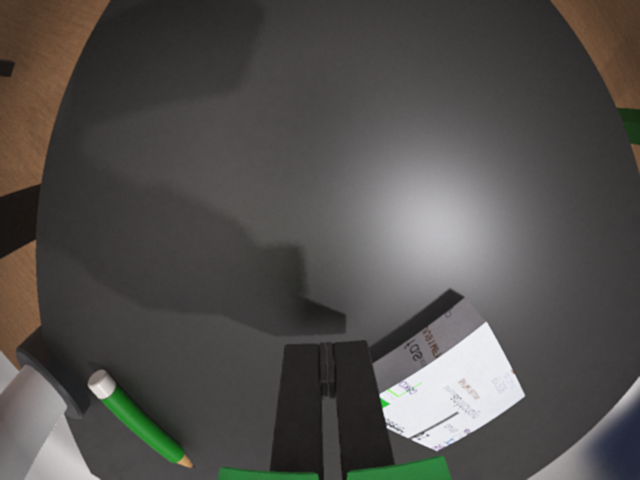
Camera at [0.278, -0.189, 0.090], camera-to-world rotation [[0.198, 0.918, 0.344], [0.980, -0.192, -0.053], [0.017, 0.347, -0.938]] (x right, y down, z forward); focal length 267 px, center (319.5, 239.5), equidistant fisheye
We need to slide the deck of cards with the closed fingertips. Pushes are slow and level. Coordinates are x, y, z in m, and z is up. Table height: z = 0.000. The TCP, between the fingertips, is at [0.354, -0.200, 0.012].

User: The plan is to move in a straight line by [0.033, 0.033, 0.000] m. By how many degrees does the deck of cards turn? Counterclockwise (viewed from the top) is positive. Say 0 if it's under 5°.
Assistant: 0

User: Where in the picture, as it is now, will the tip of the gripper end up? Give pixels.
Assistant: [408, 383]

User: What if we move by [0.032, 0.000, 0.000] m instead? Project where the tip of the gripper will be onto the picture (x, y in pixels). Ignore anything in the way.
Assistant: [338, 397]

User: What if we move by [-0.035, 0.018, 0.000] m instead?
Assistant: [361, 266]
